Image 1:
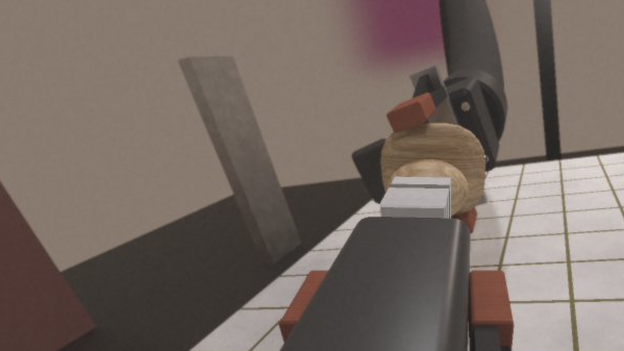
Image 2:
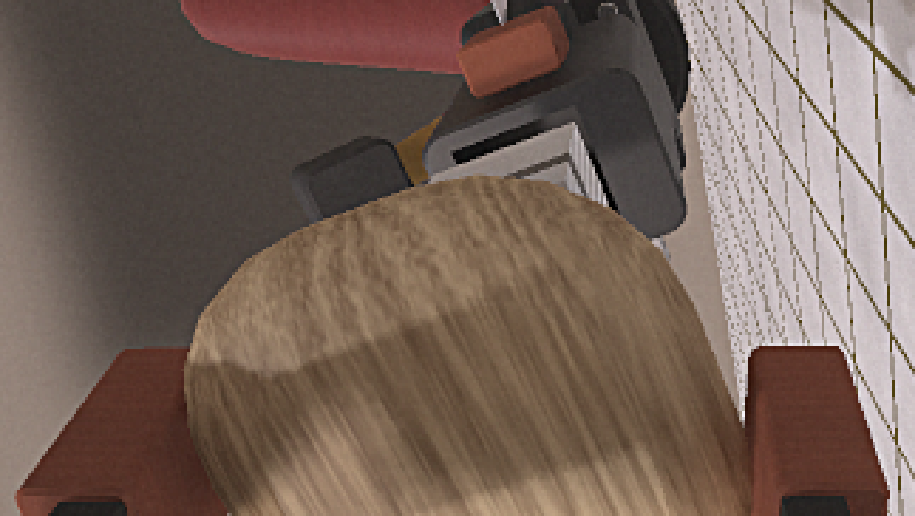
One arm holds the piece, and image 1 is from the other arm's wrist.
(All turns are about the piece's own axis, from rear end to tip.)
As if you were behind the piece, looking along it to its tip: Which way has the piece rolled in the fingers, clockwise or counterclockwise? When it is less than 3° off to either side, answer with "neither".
Counterclockwise
